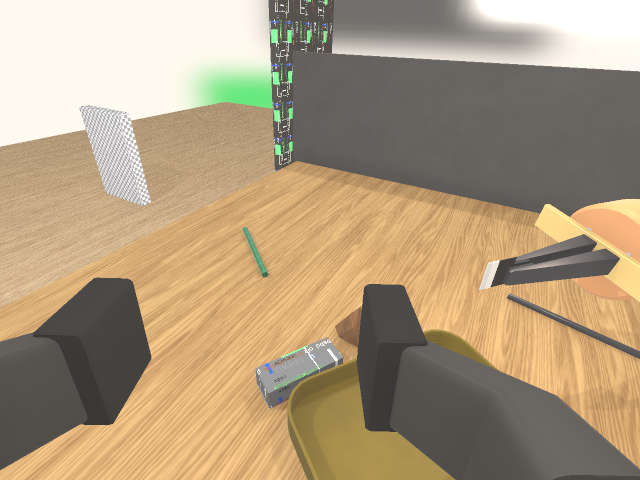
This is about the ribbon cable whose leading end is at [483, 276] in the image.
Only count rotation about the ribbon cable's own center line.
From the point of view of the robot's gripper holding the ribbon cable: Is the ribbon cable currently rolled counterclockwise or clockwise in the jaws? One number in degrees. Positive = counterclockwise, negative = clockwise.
-6.5
